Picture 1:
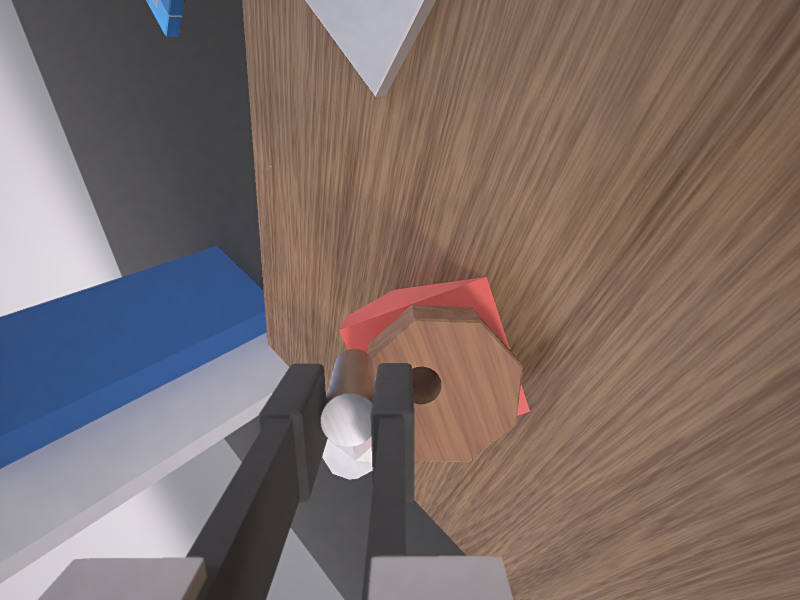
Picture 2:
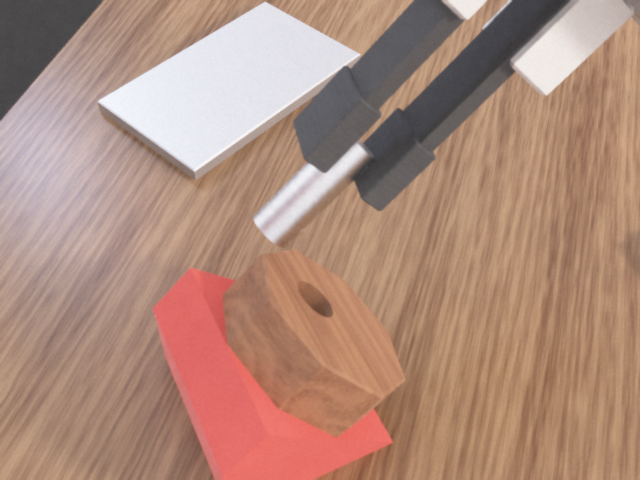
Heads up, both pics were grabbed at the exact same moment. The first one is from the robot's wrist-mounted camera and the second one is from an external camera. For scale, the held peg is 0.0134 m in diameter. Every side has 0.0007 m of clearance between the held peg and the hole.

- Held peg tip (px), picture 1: [354, 368]
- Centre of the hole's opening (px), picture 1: [421, 385]
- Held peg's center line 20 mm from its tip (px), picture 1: [352, 391]
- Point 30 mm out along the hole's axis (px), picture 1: [426, 432]
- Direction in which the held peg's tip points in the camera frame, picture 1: [-0.09, -0.16, 0.98]
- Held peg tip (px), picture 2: [269, 231]
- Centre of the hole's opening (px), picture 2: [315, 299]
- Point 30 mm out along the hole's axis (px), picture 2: [382, 233]
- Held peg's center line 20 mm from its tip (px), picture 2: [316, 185]
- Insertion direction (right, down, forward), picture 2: [-0.66, 0.67, 0.32]
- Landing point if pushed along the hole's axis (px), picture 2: [254, 246]
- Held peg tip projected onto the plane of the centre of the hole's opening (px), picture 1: [356, 360]
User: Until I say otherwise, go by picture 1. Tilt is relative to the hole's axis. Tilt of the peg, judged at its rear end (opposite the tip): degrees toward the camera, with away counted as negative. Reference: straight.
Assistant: 5°
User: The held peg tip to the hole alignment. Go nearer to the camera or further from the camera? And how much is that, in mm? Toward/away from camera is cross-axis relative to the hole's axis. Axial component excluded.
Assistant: 8.3 mm further
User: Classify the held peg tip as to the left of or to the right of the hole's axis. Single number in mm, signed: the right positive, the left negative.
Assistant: -23.4
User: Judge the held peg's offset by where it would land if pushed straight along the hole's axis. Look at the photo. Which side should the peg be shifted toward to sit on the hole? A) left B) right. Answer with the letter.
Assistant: B
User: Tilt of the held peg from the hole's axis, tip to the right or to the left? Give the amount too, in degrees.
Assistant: 5° left
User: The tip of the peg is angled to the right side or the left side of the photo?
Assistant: It is angled to the left side.
